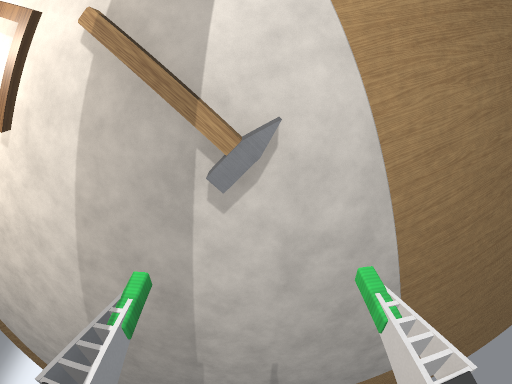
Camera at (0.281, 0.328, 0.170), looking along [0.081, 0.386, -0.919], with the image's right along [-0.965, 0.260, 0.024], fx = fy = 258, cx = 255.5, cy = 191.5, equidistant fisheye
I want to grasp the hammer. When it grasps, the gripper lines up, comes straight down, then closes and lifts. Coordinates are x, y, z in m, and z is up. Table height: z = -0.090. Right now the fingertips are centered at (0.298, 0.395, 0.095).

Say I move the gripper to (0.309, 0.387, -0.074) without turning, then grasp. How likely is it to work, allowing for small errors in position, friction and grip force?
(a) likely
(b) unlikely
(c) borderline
c
